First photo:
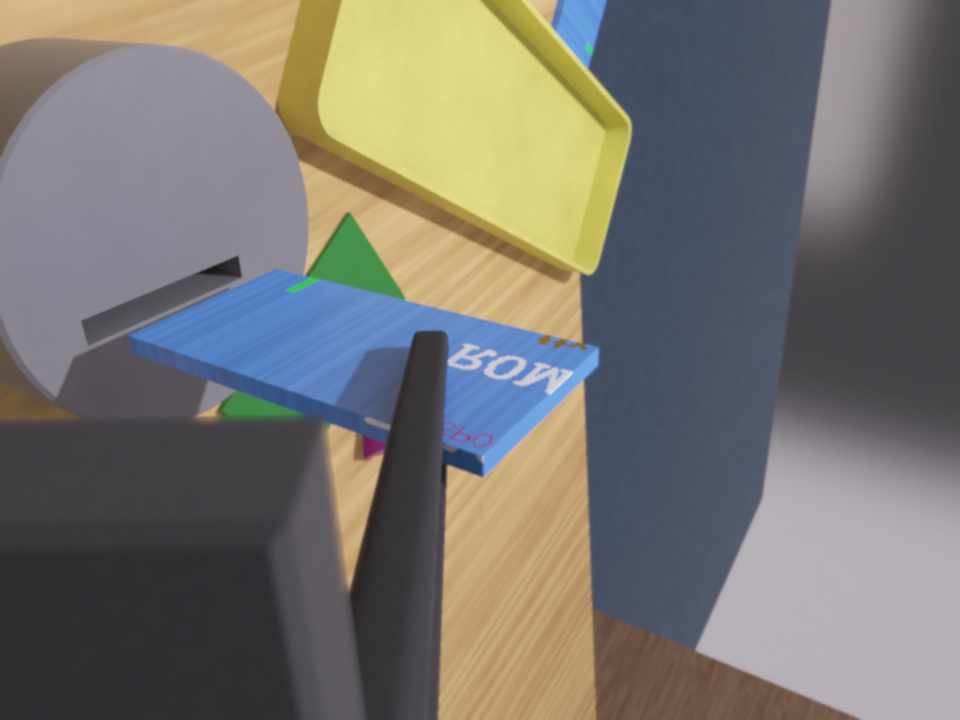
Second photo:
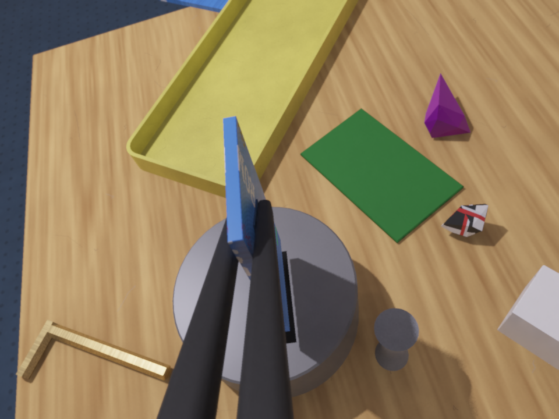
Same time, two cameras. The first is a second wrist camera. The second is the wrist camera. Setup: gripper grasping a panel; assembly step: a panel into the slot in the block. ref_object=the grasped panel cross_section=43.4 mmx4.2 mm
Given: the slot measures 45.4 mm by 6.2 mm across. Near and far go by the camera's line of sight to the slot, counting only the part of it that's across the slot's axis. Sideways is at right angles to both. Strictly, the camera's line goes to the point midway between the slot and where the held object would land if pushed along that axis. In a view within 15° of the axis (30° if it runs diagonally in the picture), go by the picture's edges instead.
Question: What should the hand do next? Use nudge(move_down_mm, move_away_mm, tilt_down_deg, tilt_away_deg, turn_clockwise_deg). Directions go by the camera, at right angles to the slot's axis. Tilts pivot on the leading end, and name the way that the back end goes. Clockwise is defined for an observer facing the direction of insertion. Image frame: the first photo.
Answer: nudge(0.3, -0.5, 0, 0, 0)

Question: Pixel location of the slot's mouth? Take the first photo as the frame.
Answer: (169, 297)

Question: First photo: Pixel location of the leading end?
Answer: (209, 307)

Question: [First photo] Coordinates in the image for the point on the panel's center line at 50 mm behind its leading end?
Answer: (379, 357)

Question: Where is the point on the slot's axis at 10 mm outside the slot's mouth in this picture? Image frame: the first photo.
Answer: (197, 305)

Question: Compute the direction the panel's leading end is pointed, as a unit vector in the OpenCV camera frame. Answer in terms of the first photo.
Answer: [-0.85, -0.23, 0.48]

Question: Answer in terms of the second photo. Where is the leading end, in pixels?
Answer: (280, 283)

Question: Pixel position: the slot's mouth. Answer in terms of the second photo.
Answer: (284, 295)

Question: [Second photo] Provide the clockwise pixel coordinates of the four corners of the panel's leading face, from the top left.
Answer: (271, 241), (280, 240), (290, 331), (280, 332)

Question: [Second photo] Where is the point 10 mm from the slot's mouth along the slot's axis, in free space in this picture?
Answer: (281, 287)

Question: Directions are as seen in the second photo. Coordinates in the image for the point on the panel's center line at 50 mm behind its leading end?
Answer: (258, 233)

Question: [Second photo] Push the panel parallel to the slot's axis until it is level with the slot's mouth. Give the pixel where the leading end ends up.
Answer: (284, 294)

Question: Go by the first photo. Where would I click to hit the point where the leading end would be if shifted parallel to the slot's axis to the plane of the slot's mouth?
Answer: (171, 296)
